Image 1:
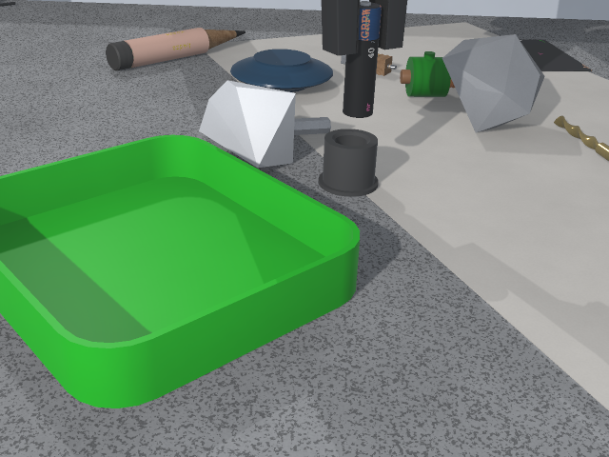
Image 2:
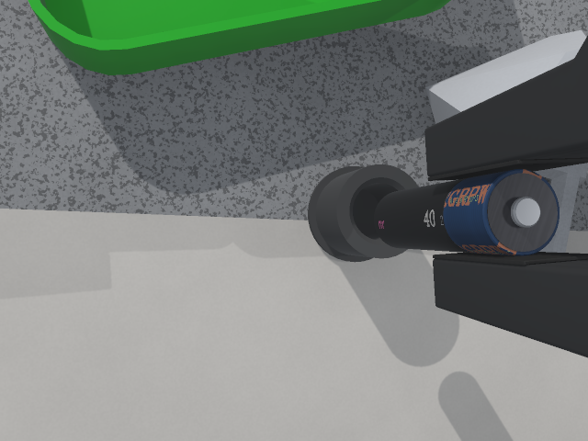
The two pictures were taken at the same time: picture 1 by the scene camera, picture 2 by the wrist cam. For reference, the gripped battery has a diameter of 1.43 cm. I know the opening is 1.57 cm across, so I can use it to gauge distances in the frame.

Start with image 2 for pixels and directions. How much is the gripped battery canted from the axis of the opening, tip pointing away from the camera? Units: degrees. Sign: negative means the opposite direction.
0
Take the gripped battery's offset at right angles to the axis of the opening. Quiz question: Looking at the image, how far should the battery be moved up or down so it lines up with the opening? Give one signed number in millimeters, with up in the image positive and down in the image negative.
+2.6 mm
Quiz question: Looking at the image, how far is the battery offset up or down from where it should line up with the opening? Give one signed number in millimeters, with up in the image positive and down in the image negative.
-2.6 mm
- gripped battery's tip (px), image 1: (357, 113)
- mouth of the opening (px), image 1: (351, 138)
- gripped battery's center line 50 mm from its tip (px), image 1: (365, 5)
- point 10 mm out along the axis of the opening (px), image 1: (352, 118)
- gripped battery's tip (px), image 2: (400, 219)
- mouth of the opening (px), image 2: (381, 211)
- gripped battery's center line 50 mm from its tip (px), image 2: (523, 212)
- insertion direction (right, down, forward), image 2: [-0.22, 0.02, 0.98]
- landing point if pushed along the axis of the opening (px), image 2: (381, 220)
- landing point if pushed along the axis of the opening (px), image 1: (355, 137)
